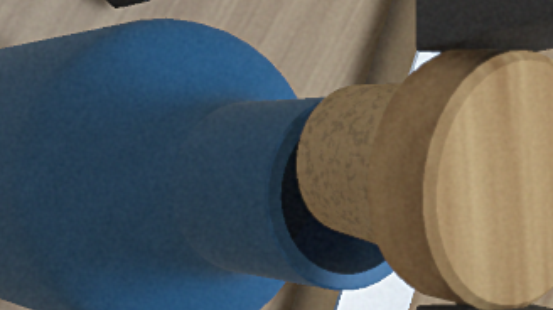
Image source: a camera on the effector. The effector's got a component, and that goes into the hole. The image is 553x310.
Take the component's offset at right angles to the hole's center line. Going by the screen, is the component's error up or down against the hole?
The error is up on the screen.

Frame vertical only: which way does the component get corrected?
Toward the bottom

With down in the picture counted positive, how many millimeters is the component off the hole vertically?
-4.6 mm

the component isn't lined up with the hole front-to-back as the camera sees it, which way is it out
forward, toward the camera

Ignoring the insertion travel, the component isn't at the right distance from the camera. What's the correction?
Move it farther from the camera.

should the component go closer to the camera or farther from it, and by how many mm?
farther from the camera, 3.9 mm

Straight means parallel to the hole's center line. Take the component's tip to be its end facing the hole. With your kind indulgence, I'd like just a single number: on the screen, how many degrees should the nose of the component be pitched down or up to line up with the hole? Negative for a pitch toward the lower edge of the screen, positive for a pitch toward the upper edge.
-5°

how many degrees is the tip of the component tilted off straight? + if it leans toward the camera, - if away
+8°
